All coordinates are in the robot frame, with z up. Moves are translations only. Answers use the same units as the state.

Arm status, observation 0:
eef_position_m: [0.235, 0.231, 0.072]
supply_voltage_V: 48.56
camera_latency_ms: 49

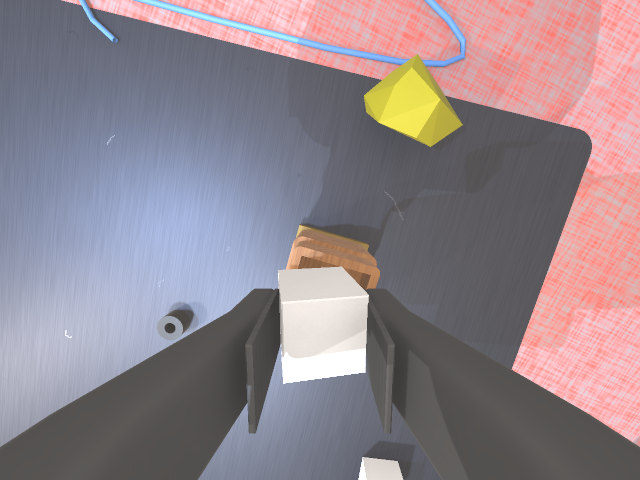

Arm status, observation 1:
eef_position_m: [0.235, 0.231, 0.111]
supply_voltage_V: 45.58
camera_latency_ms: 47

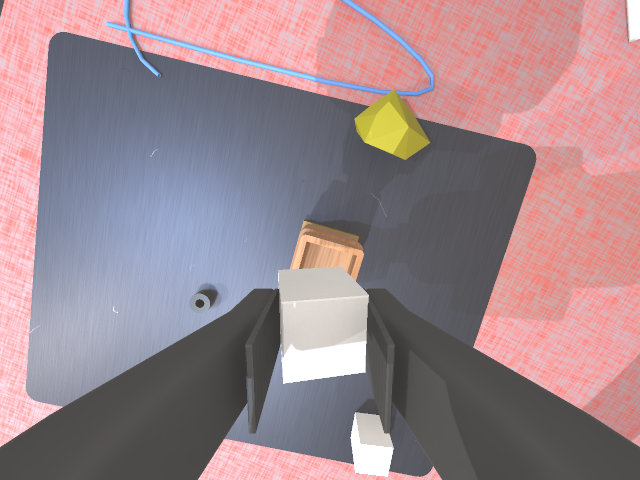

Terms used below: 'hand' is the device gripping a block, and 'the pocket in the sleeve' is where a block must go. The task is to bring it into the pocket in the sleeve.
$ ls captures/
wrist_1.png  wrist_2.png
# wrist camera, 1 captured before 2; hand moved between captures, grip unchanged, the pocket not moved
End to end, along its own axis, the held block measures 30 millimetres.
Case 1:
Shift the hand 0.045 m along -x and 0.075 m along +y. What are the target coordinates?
[0.190, 0.306, 0.111]
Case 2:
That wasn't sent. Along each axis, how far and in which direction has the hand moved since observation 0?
[0.000, 0.000, 0.039]
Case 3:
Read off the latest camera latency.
47 ms
